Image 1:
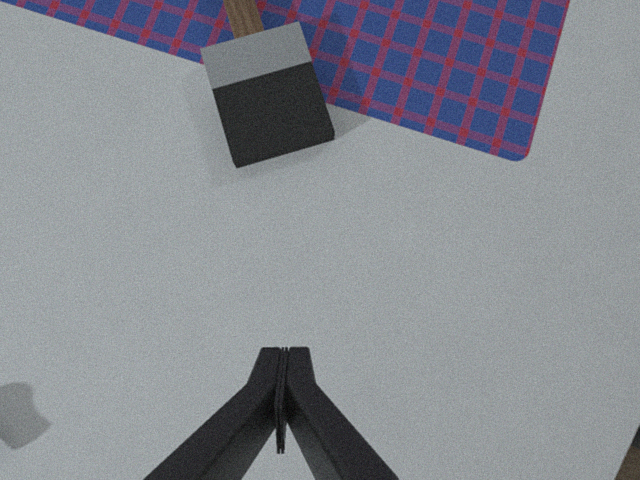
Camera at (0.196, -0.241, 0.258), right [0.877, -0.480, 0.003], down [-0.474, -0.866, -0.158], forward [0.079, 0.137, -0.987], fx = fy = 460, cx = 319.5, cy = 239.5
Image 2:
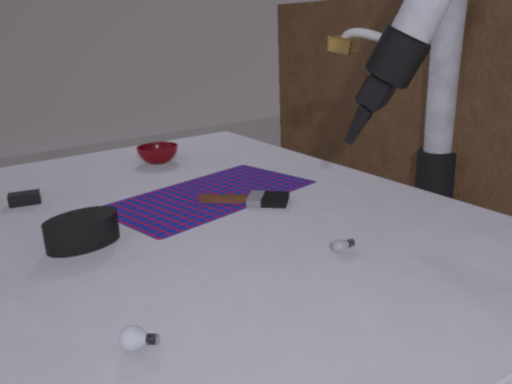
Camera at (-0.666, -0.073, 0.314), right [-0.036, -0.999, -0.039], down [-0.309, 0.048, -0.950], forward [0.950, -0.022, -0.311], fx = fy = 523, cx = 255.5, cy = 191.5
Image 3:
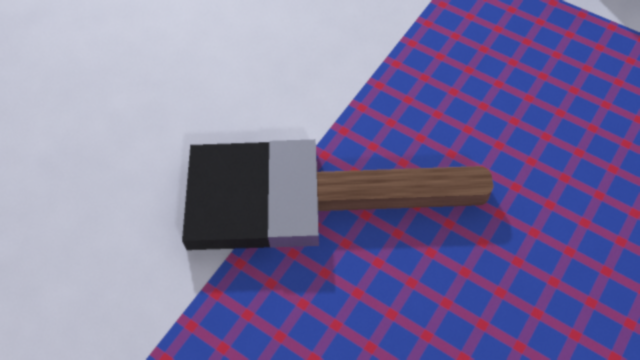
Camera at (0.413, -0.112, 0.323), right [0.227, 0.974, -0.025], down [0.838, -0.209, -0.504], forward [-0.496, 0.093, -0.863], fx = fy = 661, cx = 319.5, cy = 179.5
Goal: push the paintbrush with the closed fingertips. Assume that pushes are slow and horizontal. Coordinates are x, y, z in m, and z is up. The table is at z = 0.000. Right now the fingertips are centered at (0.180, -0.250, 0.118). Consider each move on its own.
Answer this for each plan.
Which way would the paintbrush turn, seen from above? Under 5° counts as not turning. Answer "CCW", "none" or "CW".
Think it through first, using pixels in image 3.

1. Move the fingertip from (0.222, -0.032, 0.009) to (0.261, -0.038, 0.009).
Center of mass: (303, 191)
Path: (396, 146) to (404, 208)
Looking along the push, its line passes 0.053 m left of the center of mass.
Pushing on the left turns it clockwise.
Answer: CW

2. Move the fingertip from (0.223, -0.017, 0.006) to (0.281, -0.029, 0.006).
Center of mass: (303, 191)
Path: (420, 145) to (432, 239)
Looking along the push, its line passes 0.067 m left of the center of mass.
Pushing on the left turns it clockwise.
Answer: CW

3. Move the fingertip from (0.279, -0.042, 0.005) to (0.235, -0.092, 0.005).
Center of mass: (303, 191)
Path: (408, 243) to (296, 192)
Looking along the push, its line passes 0.001 m left of the center of mass.
That leaves almost no lever to turn it.
Answer: none
